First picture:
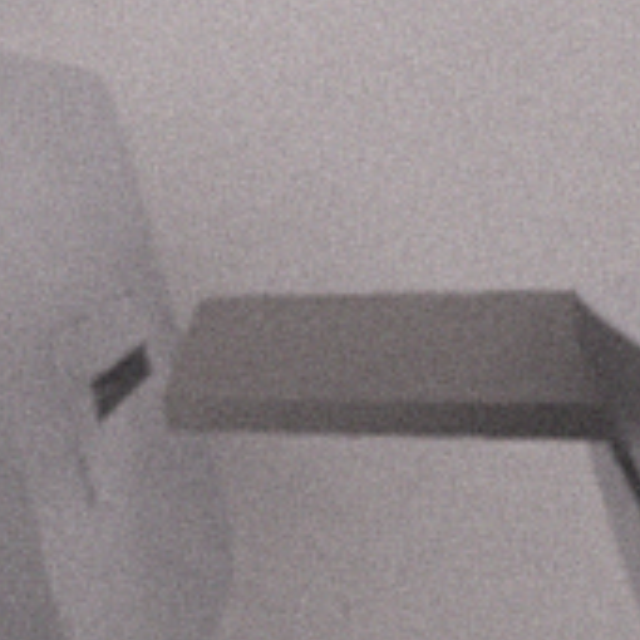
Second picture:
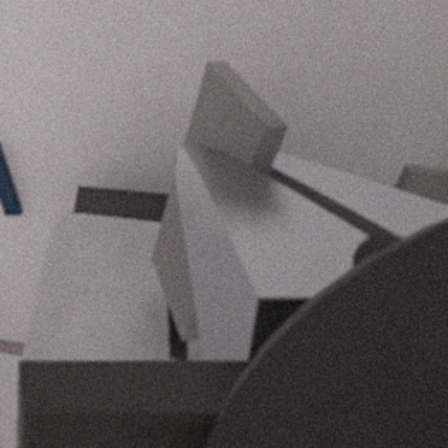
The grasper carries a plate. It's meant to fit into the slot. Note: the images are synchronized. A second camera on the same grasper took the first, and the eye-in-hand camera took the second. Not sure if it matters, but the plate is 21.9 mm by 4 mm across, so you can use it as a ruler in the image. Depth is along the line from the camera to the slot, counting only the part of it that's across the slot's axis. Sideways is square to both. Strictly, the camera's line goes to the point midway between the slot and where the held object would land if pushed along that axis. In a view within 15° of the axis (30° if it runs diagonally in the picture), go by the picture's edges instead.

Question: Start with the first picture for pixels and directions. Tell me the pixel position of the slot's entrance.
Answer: (124,379)
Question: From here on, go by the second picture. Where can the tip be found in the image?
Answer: (172,296)
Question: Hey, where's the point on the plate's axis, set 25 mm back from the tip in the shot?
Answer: (193,234)
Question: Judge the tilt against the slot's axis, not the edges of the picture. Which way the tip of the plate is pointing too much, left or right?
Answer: It points too much to the left.
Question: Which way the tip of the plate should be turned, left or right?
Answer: It should be turned to the right.
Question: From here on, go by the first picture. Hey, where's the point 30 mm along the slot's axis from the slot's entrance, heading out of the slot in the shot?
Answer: (379,321)
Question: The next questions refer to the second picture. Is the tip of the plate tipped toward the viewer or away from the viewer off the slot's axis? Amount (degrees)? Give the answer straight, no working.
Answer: 1 deg away
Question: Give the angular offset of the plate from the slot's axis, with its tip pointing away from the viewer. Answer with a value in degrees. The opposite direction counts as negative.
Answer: 1
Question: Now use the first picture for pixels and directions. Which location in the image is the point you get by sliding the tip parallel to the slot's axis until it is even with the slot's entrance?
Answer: (123,371)
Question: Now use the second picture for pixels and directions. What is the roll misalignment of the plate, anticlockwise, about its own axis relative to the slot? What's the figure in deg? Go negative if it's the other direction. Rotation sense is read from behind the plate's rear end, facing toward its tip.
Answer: 19
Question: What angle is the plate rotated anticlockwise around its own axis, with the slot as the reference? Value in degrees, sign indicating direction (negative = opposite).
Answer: 19
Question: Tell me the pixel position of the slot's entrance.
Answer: (176,316)
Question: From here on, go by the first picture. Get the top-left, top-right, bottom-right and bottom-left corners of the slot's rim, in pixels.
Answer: (90,384), (144,340), (153,374), (100,426)
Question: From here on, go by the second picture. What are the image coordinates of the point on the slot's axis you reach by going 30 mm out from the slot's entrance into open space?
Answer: (174,237)
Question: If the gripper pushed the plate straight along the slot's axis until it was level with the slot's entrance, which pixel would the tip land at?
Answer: (173,314)
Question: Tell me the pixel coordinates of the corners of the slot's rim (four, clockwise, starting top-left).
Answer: (166,278), (182,280), (188,361), (170,357)
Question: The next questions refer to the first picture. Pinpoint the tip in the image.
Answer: (184,357)
